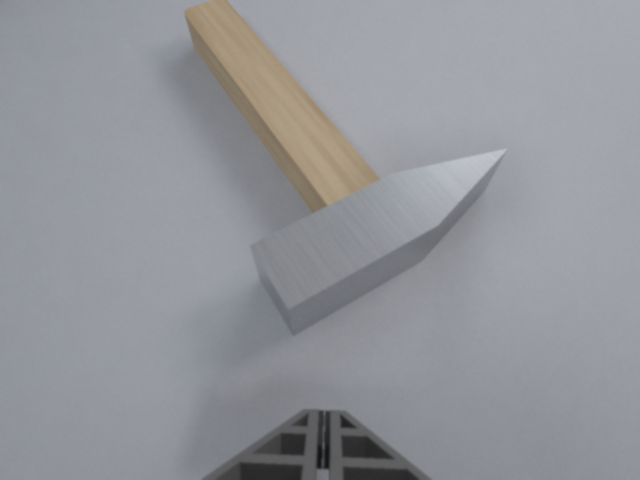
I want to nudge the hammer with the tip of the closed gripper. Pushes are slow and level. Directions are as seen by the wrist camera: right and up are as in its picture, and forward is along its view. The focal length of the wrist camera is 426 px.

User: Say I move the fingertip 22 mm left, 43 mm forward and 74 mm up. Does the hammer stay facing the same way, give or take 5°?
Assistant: No.

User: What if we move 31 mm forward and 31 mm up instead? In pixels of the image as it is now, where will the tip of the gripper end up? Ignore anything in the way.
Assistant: [323, 303]

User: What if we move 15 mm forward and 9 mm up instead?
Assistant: [323, 376]

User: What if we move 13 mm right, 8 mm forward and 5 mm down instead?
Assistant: [363, 426]
